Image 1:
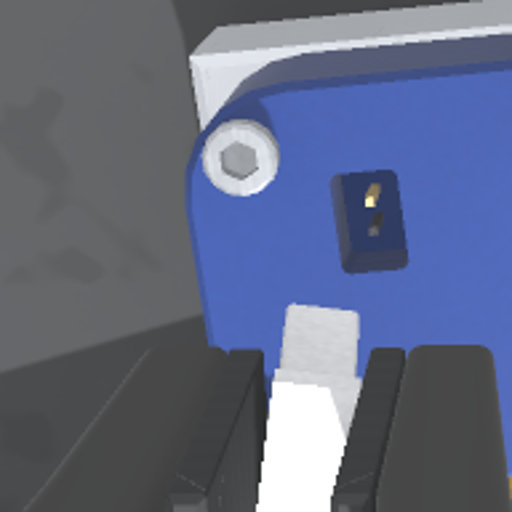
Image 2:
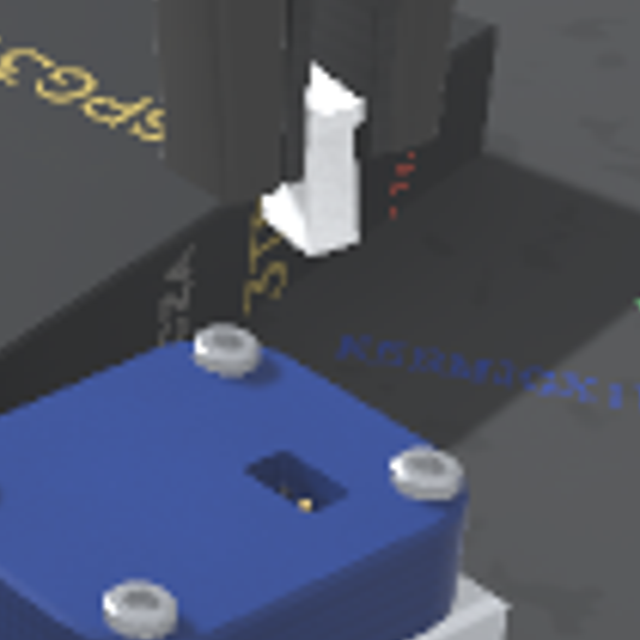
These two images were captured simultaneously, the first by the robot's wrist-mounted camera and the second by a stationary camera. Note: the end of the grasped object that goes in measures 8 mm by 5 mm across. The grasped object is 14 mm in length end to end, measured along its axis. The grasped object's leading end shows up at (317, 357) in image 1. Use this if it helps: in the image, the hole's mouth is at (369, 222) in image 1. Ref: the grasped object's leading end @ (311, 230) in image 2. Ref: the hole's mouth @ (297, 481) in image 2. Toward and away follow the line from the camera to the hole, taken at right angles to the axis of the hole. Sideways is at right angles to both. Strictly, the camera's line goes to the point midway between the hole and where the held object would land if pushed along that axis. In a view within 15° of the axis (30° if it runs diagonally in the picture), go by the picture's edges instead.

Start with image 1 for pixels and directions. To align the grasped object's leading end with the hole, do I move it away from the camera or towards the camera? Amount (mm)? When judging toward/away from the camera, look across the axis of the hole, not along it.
2 mm towards
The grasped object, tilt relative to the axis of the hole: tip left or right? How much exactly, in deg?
7 degrees left
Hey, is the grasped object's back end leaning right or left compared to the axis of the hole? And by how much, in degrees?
7 degrees right
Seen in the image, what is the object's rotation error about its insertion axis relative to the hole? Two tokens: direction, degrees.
clockwise 15
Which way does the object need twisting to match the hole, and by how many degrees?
Counterclockwise, 15°
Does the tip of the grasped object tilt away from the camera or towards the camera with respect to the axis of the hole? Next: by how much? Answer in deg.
2 degrees towards
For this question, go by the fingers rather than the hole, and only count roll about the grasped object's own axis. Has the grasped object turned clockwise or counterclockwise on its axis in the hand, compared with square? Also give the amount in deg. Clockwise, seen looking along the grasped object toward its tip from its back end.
10 degrees clockwise
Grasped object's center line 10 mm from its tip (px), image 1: (311, 421)
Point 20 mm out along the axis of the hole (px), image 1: (335, 302)
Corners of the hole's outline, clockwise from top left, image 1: (328, 175), (396, 168), (410, 268), (342, 274)
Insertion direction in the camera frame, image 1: [0.02, -0.29, 0.96]
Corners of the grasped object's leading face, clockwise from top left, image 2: (262, 218), (312, 203), (360, 243), (309, 259)
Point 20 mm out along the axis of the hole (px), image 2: (317, 294)
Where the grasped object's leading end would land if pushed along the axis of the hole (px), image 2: (285, 465)
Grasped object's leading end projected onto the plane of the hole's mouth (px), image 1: (361, 249)
